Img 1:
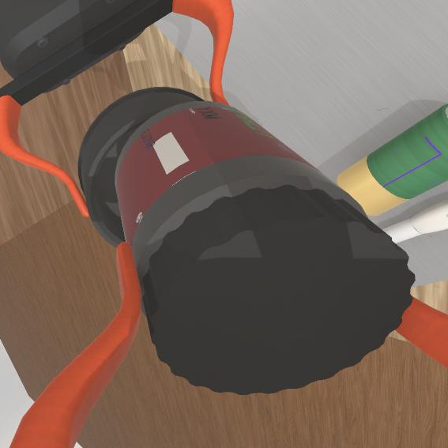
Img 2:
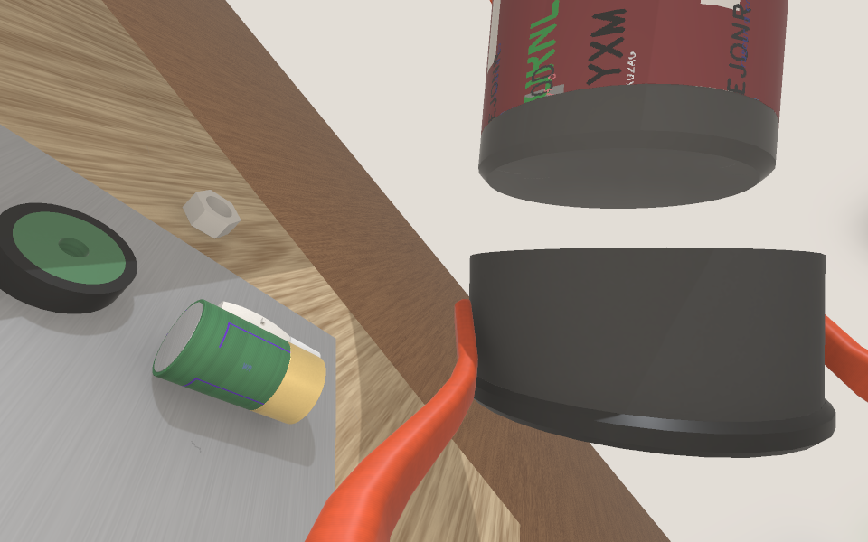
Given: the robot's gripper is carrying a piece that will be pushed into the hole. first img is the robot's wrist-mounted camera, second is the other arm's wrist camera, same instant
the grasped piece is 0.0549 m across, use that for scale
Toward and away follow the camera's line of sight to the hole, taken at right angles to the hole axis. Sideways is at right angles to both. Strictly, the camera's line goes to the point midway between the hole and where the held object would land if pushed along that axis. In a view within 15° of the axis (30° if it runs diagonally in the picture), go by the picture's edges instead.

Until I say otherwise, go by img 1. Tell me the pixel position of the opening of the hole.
[169, 191]

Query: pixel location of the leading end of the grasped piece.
[187, 173]

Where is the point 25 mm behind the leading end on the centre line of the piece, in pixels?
[208, 207]

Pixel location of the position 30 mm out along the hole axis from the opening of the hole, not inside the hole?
[192, 228]

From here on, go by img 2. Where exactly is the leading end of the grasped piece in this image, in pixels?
[608, 186]

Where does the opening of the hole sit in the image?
[620, 258]

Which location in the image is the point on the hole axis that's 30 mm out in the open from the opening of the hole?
[622, 133]

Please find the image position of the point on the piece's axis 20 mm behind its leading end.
[615, 92]

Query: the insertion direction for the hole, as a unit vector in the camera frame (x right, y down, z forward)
[-0.02, 1.00, -0.01]

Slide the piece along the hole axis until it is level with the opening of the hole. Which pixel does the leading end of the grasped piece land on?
[607, 254]

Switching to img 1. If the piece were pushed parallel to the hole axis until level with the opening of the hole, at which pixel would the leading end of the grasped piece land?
[176, 158]

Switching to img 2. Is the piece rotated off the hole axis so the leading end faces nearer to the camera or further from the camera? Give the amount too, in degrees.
2° nearer

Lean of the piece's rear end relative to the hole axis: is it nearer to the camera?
no

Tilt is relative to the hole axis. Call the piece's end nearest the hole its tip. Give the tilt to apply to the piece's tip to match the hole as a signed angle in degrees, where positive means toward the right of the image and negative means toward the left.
+4°

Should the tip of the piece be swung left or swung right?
It should be swung right.

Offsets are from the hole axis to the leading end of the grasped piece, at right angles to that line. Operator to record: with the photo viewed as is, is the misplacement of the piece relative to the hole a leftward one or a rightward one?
Leftward

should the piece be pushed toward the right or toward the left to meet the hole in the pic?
toward the right

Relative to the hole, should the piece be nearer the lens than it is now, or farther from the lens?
Farther

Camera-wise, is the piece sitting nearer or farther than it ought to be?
nearer

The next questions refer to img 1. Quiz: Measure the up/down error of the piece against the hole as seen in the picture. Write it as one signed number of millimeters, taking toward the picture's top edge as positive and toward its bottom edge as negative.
+14.8 mm
